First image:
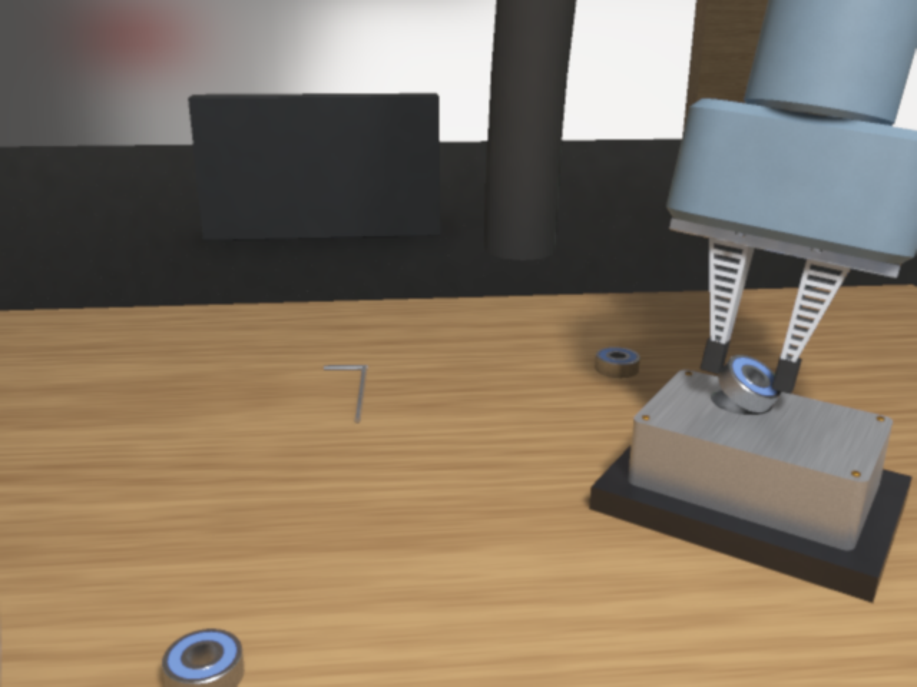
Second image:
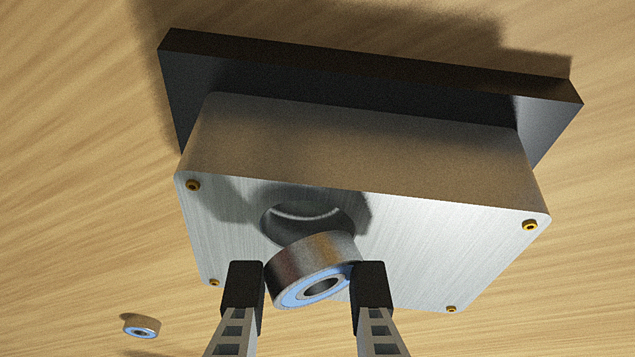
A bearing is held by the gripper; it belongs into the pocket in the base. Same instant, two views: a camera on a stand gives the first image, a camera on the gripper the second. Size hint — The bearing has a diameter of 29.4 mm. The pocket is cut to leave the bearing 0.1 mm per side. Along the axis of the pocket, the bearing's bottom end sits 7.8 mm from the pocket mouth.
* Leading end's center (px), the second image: (308, 256)
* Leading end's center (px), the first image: (744, 389)
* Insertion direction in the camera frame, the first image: [0.00, 0.92, 0.39]
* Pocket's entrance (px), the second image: (307, 230)

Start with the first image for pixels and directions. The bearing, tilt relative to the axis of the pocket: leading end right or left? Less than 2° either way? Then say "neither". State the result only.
Left
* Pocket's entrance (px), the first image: (741, 401)
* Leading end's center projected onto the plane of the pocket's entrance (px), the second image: (310, 235)
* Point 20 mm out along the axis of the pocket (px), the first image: (747, 365)
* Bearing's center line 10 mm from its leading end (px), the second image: (321, 286)
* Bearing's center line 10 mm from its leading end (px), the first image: (755, 376)
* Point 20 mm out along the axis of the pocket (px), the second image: (301, 290)
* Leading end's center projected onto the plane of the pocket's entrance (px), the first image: (742, 403)

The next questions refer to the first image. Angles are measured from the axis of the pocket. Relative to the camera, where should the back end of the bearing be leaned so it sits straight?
Away from the camera

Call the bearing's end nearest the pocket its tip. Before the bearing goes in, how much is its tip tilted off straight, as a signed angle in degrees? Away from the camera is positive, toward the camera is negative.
+11°

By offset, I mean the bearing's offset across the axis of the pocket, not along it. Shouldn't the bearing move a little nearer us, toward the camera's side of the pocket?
No

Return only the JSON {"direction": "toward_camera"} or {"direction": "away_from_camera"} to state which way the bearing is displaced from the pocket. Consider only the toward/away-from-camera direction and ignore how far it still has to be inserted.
{"direction": "toward_camera"}
